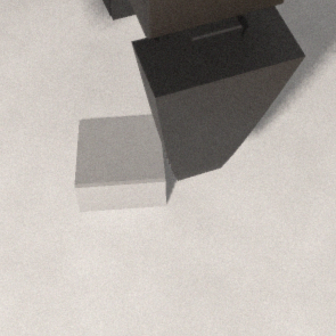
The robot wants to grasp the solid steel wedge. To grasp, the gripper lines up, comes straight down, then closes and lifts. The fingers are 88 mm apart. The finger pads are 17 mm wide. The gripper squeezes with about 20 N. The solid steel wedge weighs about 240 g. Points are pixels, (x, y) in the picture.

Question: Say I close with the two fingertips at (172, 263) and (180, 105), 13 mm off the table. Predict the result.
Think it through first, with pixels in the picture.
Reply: Way in: clear.
The fingers overlap it by 10 mm from their tips.
They meet a corner or a slope.
That's too steep for friction to hold.
Answer: It slips out as the fingers close.
